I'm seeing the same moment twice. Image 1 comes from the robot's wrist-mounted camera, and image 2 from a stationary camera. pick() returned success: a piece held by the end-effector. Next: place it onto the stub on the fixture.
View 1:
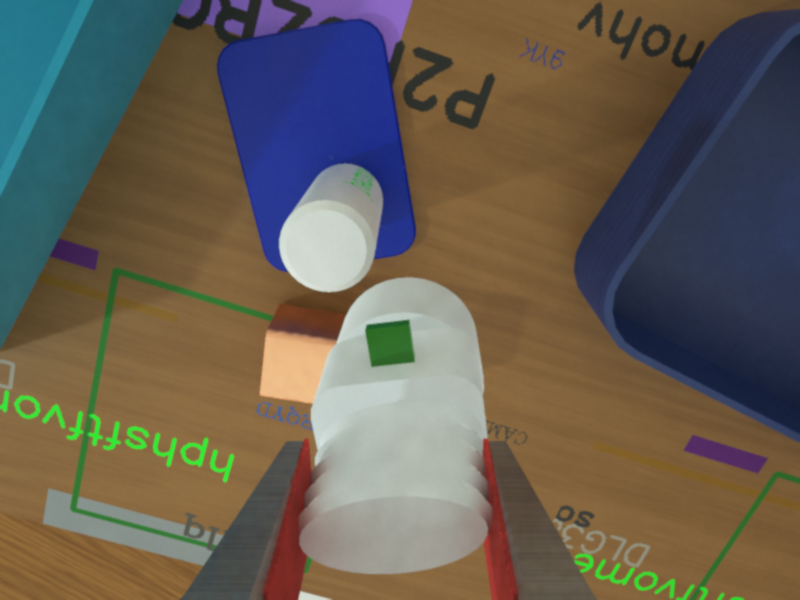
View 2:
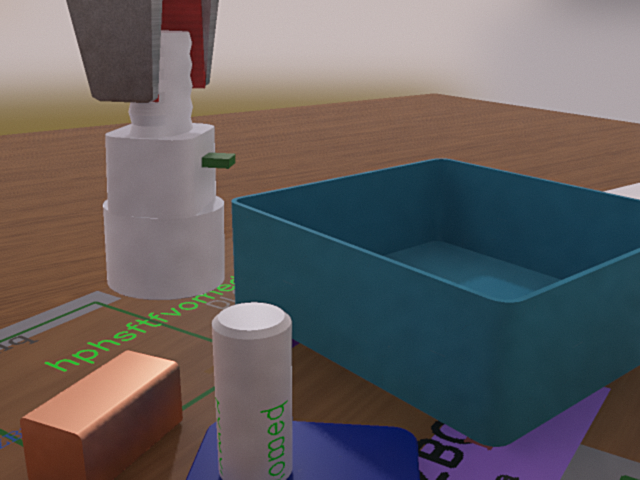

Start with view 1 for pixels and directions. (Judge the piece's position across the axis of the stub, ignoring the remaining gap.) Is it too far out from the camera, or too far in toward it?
Too far out from the camera, 12.7 mm.
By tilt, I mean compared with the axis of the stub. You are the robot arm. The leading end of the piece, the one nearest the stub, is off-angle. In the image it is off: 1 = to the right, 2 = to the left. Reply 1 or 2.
1
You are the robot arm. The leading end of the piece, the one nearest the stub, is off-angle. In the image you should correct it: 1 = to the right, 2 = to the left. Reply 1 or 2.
2
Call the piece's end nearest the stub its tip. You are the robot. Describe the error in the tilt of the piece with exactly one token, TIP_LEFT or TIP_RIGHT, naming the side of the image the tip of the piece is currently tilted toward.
TIP_RIGHT
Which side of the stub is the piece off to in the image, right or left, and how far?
Right, 23.9 mm
